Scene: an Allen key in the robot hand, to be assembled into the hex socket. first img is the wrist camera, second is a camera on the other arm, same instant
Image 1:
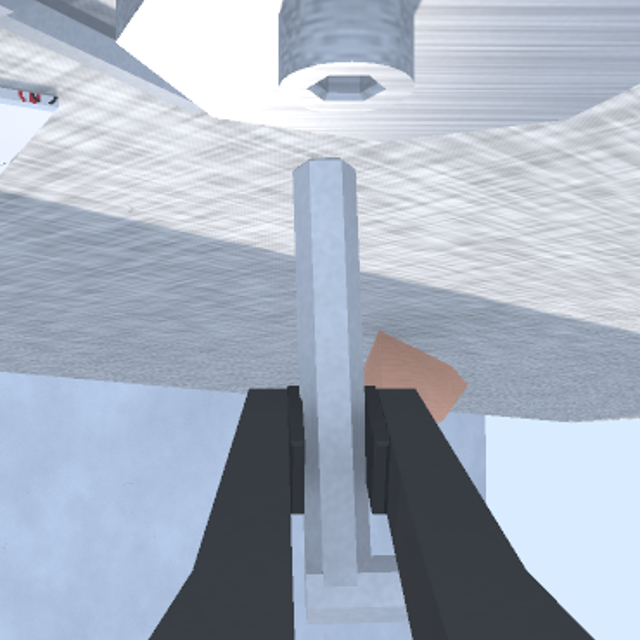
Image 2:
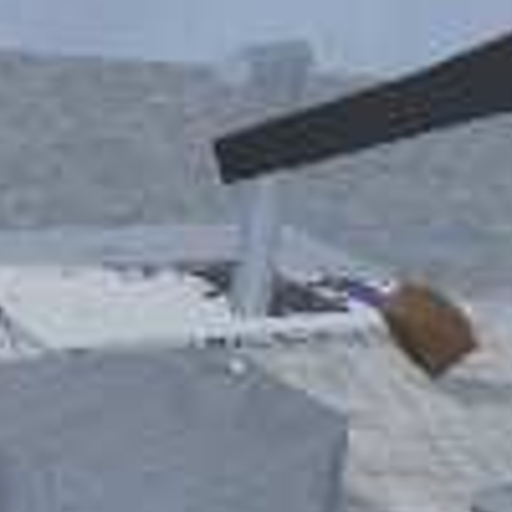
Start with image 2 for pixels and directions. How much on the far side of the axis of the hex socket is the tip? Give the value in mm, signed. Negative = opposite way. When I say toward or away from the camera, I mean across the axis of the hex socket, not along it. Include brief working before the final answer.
Image 2: tip at [247, 313], hex socket at [219, 365]
Image 1: tip at [324, 166], hex socket at [346, 88]
Let g be the gap along the axis, d the offset away from image 2's camera, and s the offset to the right in image 2
s ≈ 3.3 mm
In image 2 it looks 8.3 mm out along the axis: 0.96 g + 0.29 d = 8.3
In image 1 it looks -2.1 mm across the axis (right is positive): -0.89 d - 0.46 s = -2.1
Solving: g = 8.4 mm, d = 0.7 mm
Answer: +0.7
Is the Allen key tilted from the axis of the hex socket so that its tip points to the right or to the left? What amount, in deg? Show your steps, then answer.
Tip at [247, 313]
30 mm back along its center line: [276, 122]
If it were straight, that would be at [268, 118]
The difference has a component of 8.8 px to the right
At about 6.81 px/mm, that's 8.8 / 6.81 = 1.3 mm
Its back end leans asin(1.3 / 30) = 2° that way, so its tip points to the left
Answer: left, 2°
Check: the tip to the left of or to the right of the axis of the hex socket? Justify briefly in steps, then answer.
Tip at [247, 313], hex socket at [219, 365]
Gap along the axis ≈ 8.4 mm
Pushed straight in, it lands at [241, 366]
Its miss has a component of 21.8 px to the right
Scale that way ≈ 6.65 px/mm
Offset = 21.8 / 6.65 = 3.3 mm
Answer: right
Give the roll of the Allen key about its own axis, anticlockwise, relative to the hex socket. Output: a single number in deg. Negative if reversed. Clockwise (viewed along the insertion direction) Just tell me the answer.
+1
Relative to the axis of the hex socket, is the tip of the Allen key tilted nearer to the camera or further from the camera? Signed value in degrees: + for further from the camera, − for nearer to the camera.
+3
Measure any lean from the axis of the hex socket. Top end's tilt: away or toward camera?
toward
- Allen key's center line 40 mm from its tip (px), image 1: [339, 594]
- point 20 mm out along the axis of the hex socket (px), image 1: [347, 292]
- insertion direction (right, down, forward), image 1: [0.00, -1.00, 0.06]
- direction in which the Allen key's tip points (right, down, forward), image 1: [-0.03, -0.99, 0.12]
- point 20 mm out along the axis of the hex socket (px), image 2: [233, 237]
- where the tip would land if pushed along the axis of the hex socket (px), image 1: [323, 79]
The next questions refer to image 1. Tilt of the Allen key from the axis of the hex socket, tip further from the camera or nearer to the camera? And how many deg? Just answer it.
further, 4°
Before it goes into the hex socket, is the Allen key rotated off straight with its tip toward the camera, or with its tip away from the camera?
It's rotated with its tip away from the camera.
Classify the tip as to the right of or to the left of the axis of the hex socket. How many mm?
left, 2.2 mm
